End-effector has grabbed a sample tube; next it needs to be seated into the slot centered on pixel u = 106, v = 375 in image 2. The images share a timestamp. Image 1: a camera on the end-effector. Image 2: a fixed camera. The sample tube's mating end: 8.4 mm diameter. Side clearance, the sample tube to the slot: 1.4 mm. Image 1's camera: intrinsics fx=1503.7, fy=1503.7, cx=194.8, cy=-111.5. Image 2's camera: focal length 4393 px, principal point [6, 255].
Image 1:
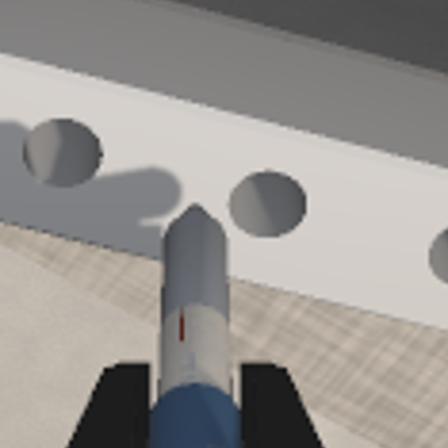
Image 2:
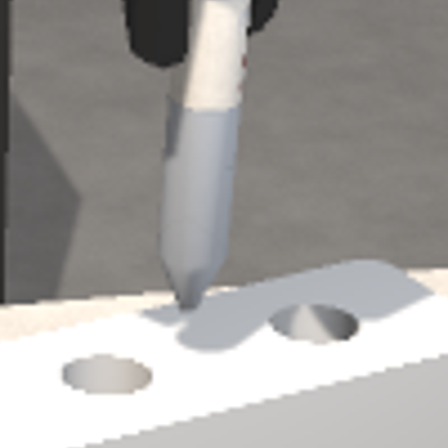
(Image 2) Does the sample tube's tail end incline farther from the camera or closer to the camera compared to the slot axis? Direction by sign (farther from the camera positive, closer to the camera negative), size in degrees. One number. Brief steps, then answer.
If it were straight, the sample tube would be seen about 65° from end-on
It's seen about 63° from end-on
Its tail end leans 65 - 63 = 2° closer to the camera, so its tip points farther from the camera
Answer: -2
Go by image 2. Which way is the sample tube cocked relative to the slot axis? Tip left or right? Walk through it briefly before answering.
Tip at [187, 308]
30 mm back along its center line: [206, 76]
If it were straight, that would be at [198, 73]
The difference has a component of 7.8 px right
At about 8.68 px/mm, that's 7.8 / 8.68 = 0.9 mm
Its tail end leans asin(0.9 / 30) = 2° that way, so its tip points left
Answer: left
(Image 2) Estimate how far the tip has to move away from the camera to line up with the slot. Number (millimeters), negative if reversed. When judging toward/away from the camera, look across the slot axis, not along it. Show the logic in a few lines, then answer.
Image 2: tip at [187, 308], slot at [106, 375]
Image 1: tip at [195, 210], slot at [267, 205]
Let g be the gap along the axis, d the offset away from image 2's camera, and s the offset to the right in image 2
s ≈ 9.2 mm
In image 2 it looks 8.3 mm out along the axis: 0.9 g + 0.44 d = 8.3
In image 1 it looks -9.9 mm across the axis (right is positive): -0.82 d - 0.58 s = -9.9
Solving: g = 6.5 mm, d = 5.6 mm
Answer: -5.6
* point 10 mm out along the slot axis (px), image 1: [271, 247]
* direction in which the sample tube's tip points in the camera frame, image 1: [0.00, -0.33, 0.94]
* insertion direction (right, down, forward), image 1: [0.00, -0.37, 0.93]
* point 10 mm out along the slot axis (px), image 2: [109, 298]
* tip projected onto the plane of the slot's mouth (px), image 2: [184, 357]
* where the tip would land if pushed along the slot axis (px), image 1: [195, 183]
